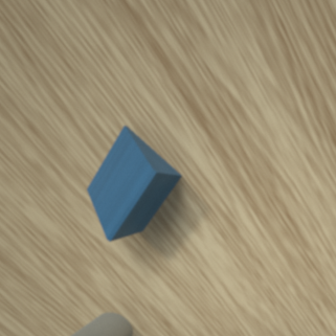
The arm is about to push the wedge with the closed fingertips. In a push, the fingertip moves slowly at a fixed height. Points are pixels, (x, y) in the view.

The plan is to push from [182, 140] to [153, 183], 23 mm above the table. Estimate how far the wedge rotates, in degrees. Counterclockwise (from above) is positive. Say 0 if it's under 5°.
-14
